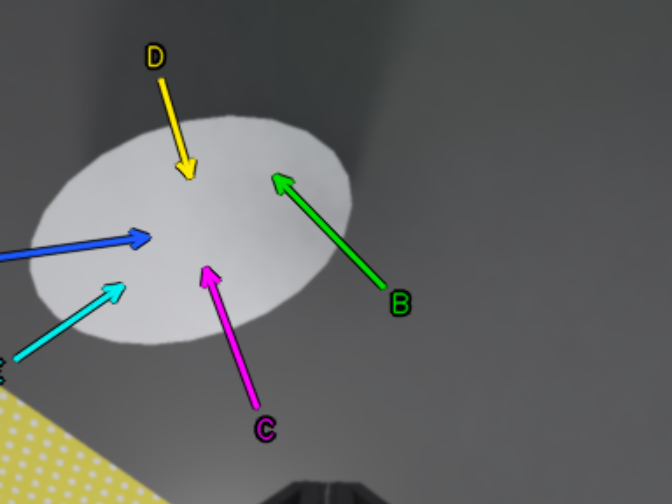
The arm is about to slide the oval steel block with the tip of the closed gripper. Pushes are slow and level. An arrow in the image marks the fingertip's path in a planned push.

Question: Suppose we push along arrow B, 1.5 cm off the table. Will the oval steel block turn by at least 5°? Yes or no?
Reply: Yes
